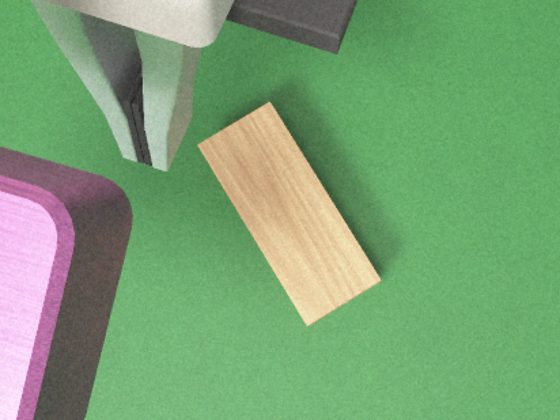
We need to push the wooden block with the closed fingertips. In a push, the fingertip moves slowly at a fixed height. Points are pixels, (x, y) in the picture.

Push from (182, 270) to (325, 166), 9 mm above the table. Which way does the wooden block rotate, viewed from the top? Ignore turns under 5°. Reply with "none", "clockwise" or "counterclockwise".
clockwise

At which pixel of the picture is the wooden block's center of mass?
(289, 214)

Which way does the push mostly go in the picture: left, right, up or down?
right
